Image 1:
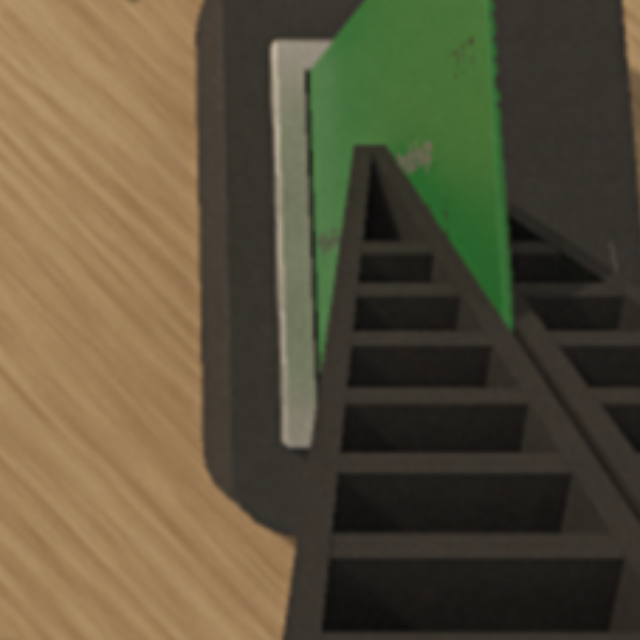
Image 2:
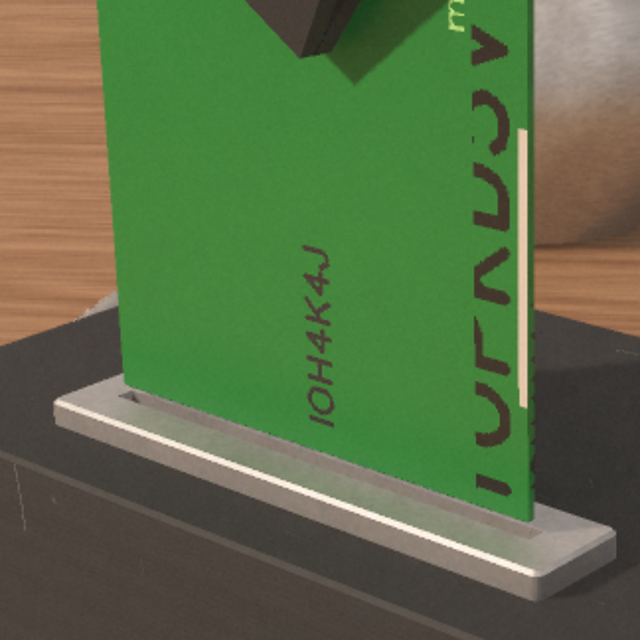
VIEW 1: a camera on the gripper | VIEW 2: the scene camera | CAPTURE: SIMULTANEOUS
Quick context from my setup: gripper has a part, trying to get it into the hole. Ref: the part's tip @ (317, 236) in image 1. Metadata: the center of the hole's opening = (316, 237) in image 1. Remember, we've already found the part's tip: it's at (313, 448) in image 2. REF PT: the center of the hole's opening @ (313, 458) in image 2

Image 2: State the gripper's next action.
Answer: It's lined up and straight, so slide it straight in.
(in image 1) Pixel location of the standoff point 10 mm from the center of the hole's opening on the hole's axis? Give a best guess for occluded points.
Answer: (328, 230)
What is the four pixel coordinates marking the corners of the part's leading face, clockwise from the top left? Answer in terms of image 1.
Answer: (309, 78), (315, 78), (326, 401), (320, 401)
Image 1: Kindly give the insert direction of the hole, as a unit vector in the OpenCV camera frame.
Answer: [0.00, 0.18, 0.98]
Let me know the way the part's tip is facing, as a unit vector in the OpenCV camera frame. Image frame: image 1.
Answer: [0.00, 0.18, 0.98]
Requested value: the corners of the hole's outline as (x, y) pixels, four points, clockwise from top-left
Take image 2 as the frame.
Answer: (119, 396), (134, 391), (540, 530), (526, 538)
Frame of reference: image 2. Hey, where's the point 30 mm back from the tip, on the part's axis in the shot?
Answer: (301, 148)
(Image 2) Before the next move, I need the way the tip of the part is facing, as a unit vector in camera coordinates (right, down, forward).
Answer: [0.01, 0.94, 0.35]
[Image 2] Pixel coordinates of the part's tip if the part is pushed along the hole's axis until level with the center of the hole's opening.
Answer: (313, 458)
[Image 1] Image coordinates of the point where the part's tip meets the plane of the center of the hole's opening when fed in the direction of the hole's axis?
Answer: (316, 237)
